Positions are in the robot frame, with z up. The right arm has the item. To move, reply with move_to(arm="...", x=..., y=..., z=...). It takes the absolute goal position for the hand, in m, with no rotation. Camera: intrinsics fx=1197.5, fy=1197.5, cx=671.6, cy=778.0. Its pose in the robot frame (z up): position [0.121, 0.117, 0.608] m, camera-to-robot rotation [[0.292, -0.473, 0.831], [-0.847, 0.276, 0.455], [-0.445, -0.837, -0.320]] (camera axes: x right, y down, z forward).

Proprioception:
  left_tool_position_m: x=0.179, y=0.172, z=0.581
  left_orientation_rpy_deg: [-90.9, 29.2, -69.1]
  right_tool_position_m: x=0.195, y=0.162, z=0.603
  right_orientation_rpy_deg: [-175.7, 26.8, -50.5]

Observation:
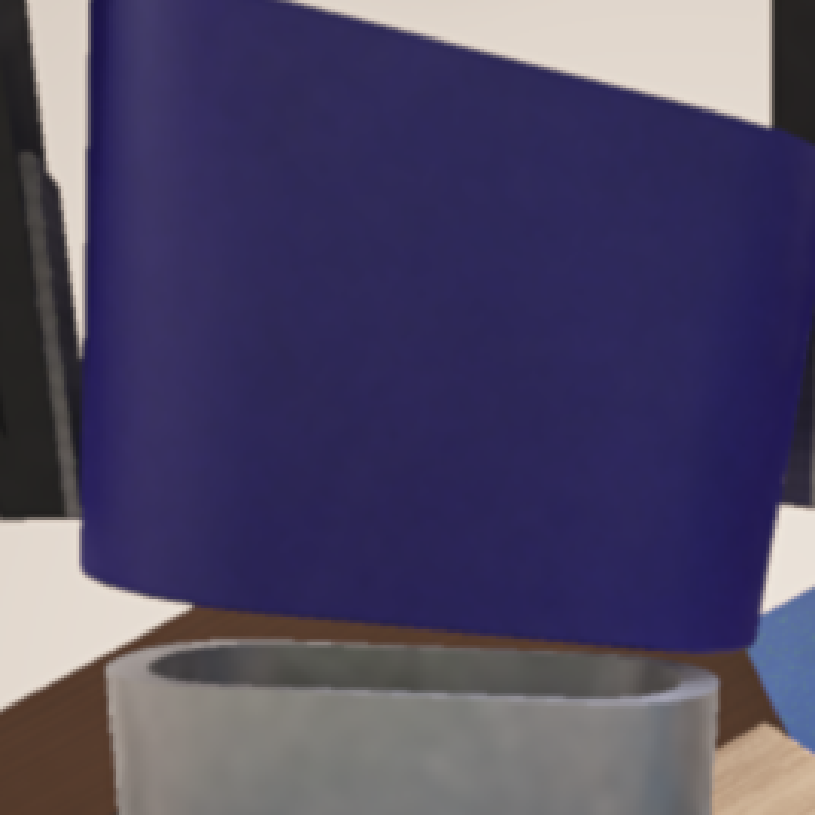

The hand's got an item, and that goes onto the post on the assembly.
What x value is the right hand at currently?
0.195 m
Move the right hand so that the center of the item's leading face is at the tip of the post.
move_to(arm="right", x=0.189, y=0.162, z=0.600)
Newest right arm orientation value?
[-175.7, 26.8, -50.5]
